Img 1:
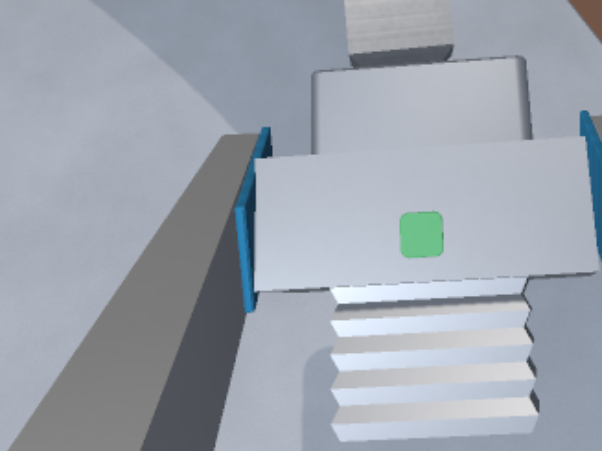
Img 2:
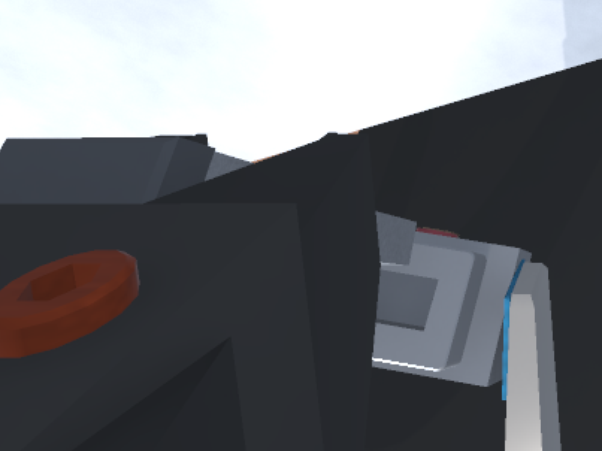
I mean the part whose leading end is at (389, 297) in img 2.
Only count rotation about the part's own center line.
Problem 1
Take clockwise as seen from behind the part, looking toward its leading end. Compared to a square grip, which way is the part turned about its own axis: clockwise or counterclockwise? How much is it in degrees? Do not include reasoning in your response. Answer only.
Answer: 6 degrees counterclockwise
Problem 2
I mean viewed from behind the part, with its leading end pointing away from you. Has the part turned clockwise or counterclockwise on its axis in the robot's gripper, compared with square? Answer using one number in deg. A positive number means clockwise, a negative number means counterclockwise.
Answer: -6
